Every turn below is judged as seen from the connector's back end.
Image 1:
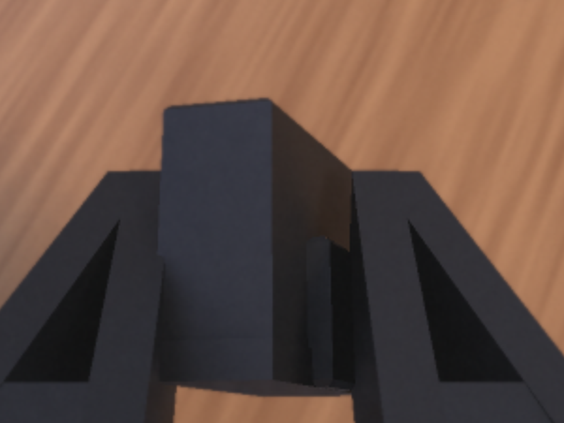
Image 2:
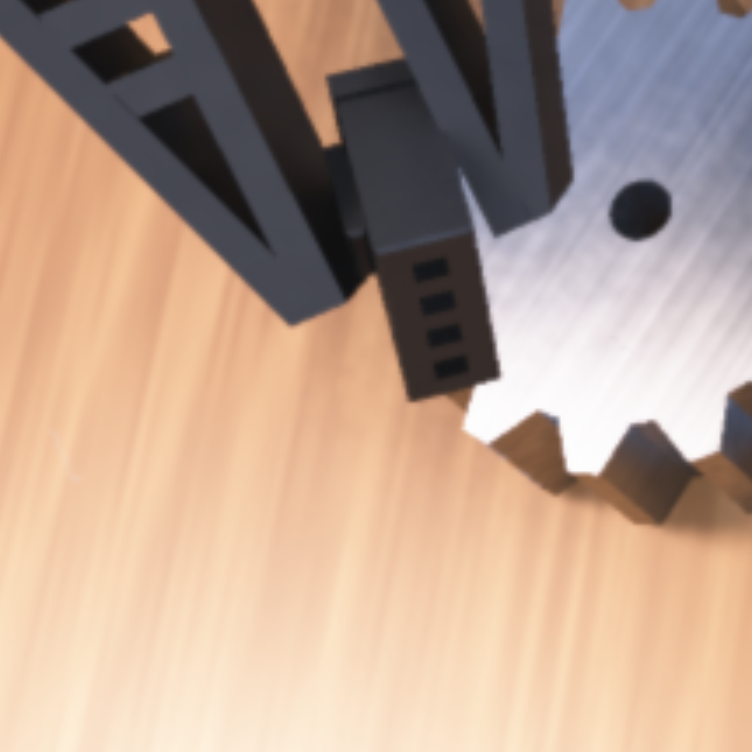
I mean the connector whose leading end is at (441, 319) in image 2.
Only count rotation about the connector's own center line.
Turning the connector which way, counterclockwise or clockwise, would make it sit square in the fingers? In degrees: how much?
Clockwise, 18 deg
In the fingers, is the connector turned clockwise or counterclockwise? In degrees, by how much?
Counterclockwise, 18 deg
